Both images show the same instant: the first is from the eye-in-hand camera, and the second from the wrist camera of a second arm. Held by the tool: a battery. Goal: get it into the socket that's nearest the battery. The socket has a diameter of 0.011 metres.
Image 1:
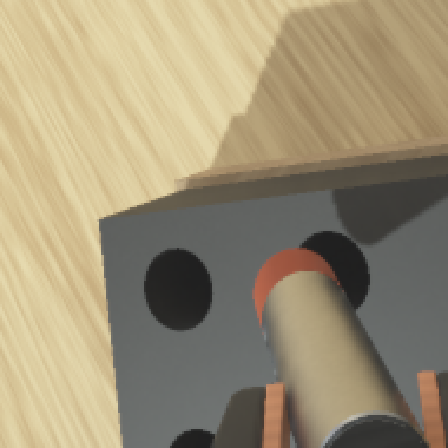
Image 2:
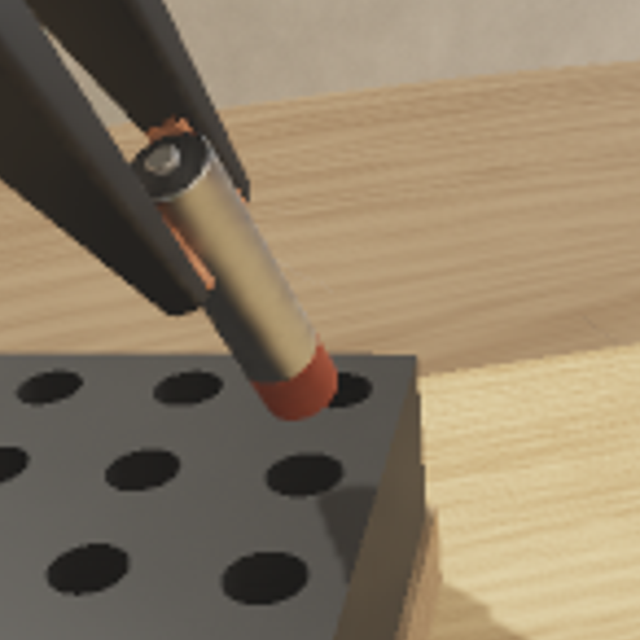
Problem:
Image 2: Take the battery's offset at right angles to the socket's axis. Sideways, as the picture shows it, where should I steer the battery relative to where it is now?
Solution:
Further left

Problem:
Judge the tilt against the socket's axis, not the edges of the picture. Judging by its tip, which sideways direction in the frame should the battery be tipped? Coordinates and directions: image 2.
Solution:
Left

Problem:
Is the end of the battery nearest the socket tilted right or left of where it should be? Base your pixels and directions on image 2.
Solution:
right

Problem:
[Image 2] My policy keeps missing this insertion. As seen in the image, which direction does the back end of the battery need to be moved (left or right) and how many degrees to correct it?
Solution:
Right, 16 degrees

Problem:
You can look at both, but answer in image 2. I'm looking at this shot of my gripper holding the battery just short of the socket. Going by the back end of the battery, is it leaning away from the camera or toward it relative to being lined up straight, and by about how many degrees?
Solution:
Toward the camera, 24°

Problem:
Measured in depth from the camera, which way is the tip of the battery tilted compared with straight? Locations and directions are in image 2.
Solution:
Away from the camera
